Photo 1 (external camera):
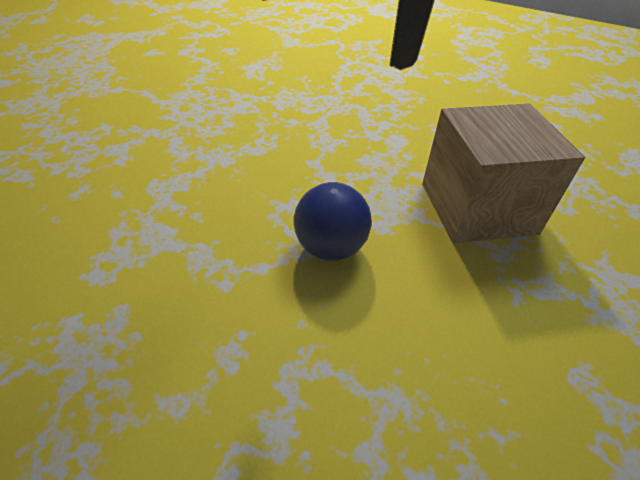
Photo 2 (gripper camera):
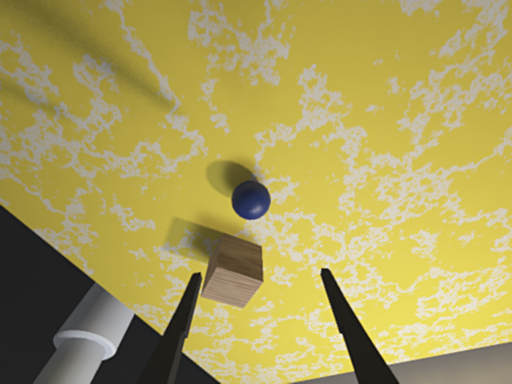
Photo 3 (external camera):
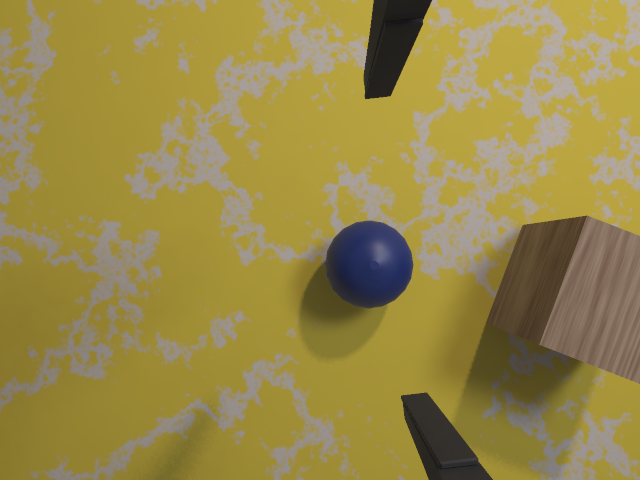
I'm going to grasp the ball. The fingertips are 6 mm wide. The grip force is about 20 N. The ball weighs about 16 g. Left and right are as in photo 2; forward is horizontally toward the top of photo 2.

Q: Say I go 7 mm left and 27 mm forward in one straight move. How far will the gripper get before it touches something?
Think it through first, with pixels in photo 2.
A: Path of the gripper's tip: (260, 273) to (248, 237)
Height above the table: 104 mm to 104 mm
Nothing is in the way.
Answer: All the way
